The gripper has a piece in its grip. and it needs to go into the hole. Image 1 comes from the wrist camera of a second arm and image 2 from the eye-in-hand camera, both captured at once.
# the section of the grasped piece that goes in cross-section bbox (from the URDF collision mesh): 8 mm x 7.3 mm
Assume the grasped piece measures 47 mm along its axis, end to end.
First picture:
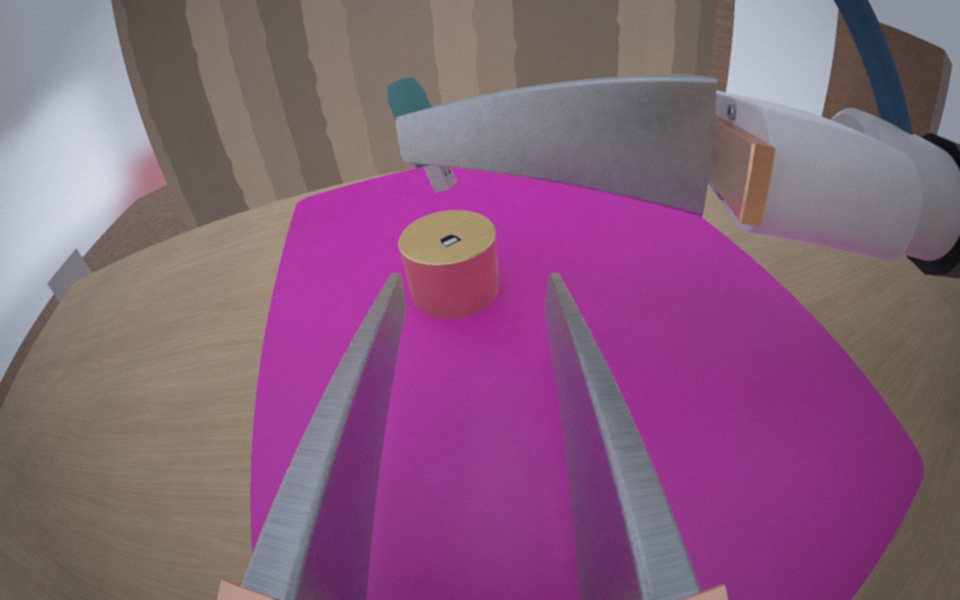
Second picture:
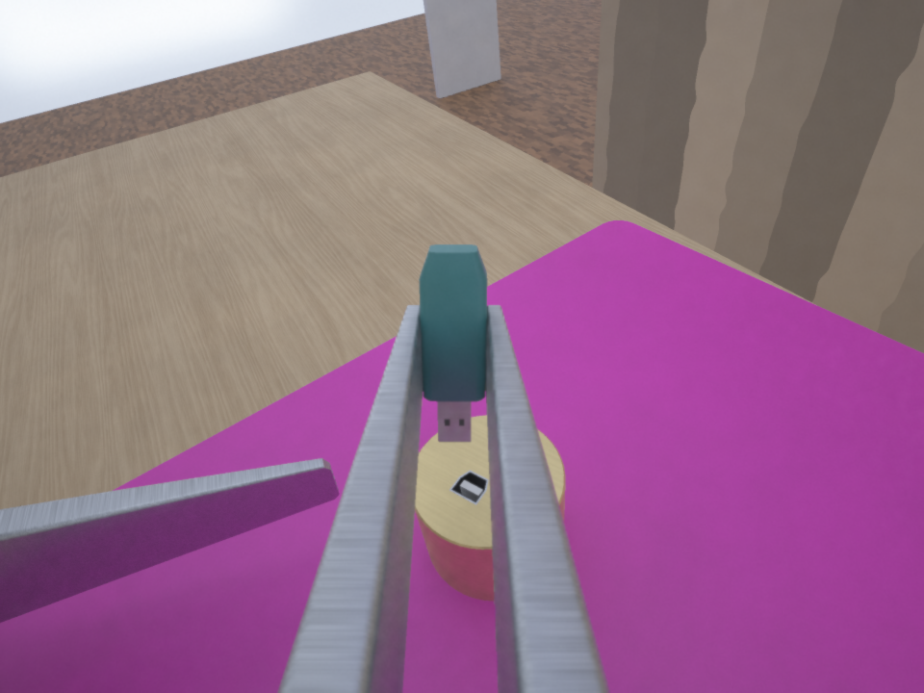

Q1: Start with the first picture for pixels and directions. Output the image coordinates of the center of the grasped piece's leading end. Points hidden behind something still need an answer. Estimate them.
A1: (445, 188)
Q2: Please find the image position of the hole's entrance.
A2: (449, 240)
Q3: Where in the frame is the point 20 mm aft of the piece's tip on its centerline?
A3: (426, 142)
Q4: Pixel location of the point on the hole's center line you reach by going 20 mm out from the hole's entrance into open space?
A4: (443, 200)
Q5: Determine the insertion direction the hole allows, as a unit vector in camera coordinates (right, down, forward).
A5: [0.08, 0.73, 0.68]
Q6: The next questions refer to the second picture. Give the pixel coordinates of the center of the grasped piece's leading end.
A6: (455, 434)
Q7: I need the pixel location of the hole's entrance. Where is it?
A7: (471, 486)
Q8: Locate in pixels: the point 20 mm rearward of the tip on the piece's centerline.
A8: (454, 361)
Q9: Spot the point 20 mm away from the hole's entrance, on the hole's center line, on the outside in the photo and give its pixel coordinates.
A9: (463, 443)
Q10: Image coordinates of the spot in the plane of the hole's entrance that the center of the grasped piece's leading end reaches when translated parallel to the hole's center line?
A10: (466, 493)
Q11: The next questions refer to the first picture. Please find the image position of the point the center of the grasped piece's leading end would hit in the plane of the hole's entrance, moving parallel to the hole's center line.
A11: (453, 242)
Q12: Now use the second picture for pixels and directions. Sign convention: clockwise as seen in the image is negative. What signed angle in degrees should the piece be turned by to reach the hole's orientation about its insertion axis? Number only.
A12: -35
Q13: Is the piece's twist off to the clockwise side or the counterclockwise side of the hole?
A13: counterclockwise
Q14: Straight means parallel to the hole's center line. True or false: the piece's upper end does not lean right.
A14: false
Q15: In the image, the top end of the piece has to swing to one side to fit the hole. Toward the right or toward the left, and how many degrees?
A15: Toward the left, 9°
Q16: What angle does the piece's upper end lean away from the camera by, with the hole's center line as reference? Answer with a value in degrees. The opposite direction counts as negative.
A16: +18
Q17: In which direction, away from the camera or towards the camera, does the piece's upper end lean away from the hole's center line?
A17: Away
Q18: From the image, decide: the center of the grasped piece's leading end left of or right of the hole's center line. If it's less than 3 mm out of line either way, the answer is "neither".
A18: neither
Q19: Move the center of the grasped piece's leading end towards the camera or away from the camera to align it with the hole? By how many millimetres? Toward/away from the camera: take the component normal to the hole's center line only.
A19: 1.9 mm away
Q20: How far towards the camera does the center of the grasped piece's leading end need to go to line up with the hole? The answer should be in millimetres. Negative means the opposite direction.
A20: -1.9
